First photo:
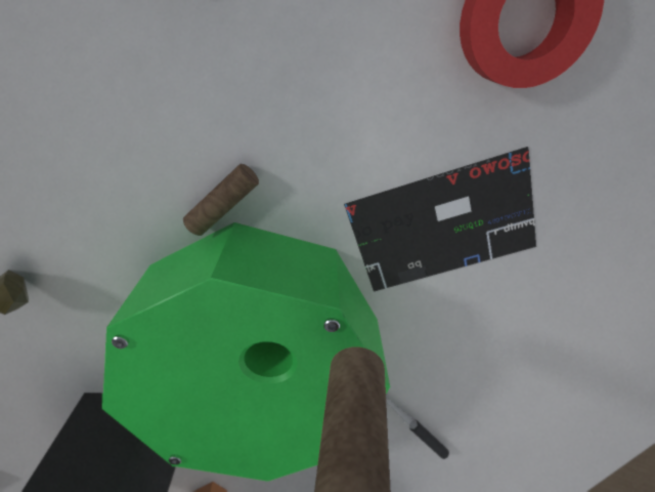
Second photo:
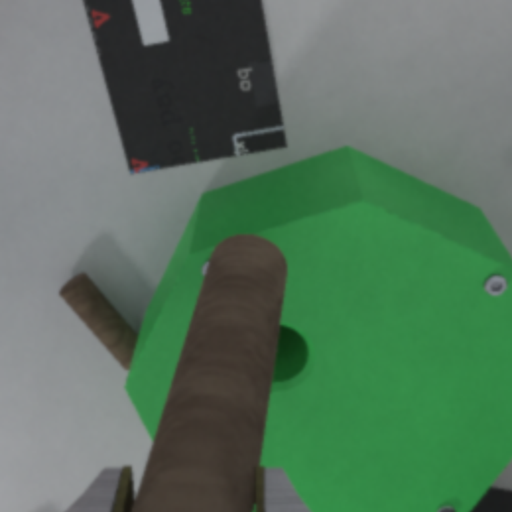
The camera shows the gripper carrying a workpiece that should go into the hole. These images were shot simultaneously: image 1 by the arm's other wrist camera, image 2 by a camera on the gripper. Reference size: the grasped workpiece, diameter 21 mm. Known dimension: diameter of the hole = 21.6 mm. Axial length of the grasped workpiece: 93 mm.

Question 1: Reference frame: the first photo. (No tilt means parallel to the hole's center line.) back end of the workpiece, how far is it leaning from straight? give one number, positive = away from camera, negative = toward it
-4°
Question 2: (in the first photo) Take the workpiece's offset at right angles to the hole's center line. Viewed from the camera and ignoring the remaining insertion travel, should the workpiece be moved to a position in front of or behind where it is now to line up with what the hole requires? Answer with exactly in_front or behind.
behind
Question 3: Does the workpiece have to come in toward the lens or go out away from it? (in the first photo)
out
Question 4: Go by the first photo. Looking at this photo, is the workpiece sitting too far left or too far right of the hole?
It's sitting too far right.
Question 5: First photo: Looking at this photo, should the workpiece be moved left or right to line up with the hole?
It should be moved left.
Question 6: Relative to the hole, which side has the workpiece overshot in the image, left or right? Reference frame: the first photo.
Right
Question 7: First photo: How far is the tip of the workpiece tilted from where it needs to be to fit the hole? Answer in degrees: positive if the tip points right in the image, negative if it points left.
+7°
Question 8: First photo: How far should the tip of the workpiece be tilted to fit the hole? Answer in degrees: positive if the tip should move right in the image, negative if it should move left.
-7°
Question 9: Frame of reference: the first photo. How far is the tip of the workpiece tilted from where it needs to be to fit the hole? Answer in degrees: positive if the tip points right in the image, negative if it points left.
+7°
